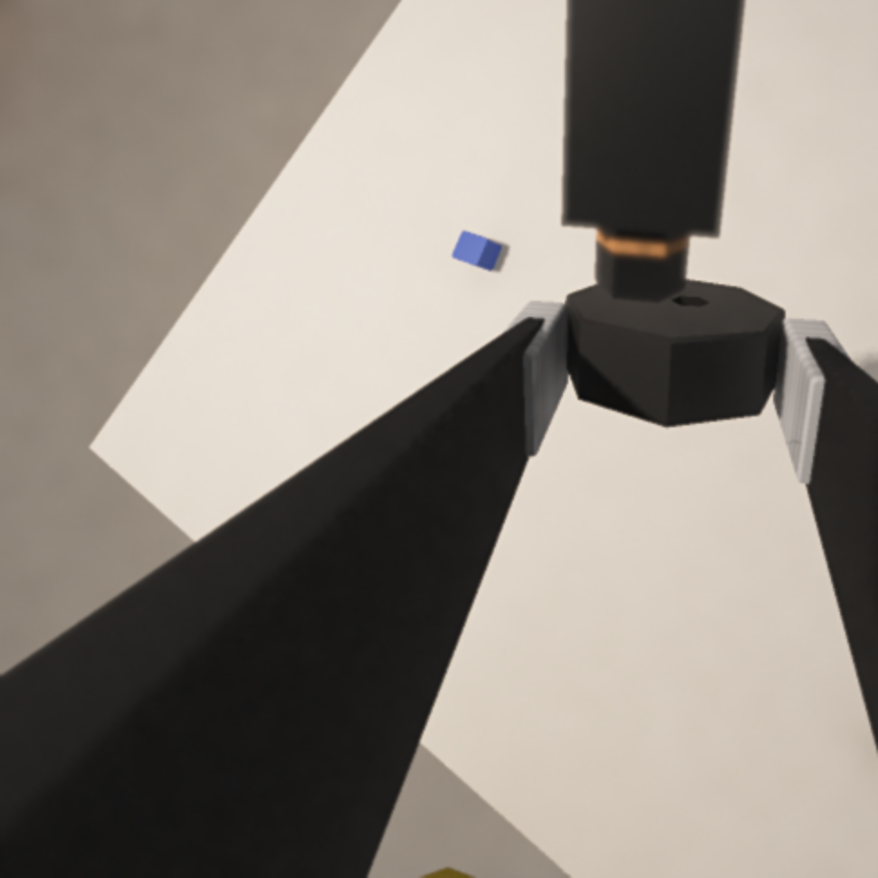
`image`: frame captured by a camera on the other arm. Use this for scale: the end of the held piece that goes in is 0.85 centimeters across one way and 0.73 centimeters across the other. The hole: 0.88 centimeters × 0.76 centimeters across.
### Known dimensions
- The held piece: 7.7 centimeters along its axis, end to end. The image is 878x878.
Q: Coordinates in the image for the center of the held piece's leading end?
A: (639, 286)
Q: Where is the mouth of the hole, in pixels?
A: (690, 301)
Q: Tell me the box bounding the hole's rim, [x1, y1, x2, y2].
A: [671, 296, 709, 306]
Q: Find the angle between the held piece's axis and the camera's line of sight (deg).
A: 70
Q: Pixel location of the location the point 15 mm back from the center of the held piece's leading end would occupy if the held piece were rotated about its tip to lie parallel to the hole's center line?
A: (646, 120)
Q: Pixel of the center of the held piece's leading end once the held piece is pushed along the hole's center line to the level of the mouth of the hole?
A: (631, 458)
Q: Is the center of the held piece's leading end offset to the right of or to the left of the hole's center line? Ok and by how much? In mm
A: 7 mm left
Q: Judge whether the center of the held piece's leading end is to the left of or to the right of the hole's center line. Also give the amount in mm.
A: 7 mm left
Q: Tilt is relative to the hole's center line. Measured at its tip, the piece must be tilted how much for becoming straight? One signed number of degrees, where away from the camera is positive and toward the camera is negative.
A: -6°
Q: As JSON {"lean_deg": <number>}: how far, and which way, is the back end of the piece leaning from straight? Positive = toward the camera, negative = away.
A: {"lean_deg": 6}
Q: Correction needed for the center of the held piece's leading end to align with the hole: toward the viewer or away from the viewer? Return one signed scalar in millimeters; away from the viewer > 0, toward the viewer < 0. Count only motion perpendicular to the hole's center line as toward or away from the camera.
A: 58
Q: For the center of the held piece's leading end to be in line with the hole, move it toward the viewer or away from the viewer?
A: Away
